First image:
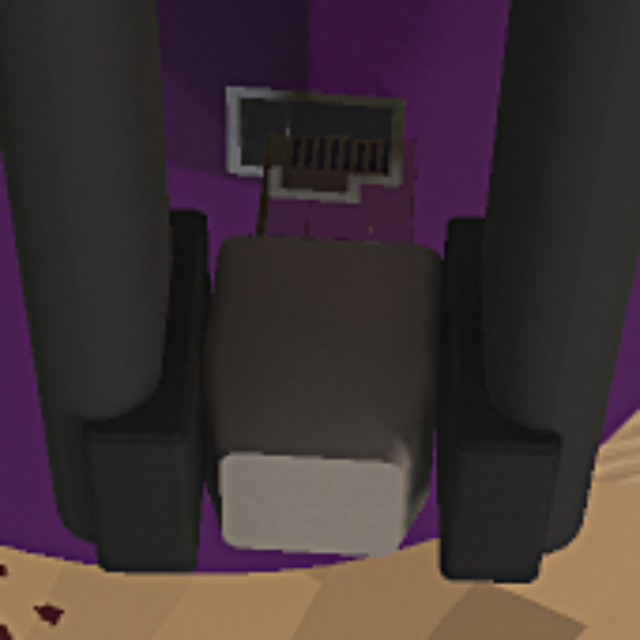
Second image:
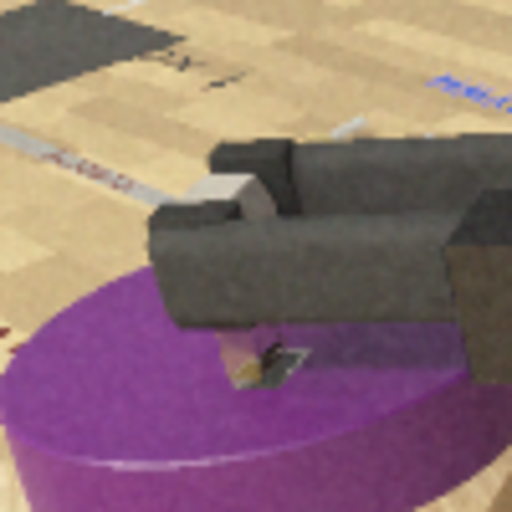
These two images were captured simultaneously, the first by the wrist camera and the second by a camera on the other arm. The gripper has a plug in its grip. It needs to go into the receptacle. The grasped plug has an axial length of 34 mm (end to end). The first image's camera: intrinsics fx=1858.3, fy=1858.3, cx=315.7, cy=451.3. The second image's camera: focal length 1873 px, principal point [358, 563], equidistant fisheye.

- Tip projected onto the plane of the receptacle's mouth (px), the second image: [261, 376]
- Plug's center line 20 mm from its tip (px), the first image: [325, 351]
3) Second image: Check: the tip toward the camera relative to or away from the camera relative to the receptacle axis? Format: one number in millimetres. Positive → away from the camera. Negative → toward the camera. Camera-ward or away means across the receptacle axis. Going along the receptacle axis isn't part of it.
-1.5
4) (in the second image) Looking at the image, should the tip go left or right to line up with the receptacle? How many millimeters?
Right, 2.1 mm
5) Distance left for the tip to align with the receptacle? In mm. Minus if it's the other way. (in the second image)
-2.1
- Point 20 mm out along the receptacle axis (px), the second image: [247, 268]
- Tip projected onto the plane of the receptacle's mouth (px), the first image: [344, 149]
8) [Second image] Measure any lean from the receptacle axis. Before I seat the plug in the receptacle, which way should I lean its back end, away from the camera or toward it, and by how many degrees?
Away from the camera, by 2 degrees.
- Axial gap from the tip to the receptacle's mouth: 2.2 mm
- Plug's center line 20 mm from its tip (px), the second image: [233, 264]
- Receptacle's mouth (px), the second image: [271, 369]
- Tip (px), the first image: [341, 167]
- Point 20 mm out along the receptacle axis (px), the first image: [289, 317]
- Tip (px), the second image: [258, 365]
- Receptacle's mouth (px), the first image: [315, 136]
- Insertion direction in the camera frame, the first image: [0.09, -0.77, 0.63]
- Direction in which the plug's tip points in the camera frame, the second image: [0.19, 0.82, 0.54]
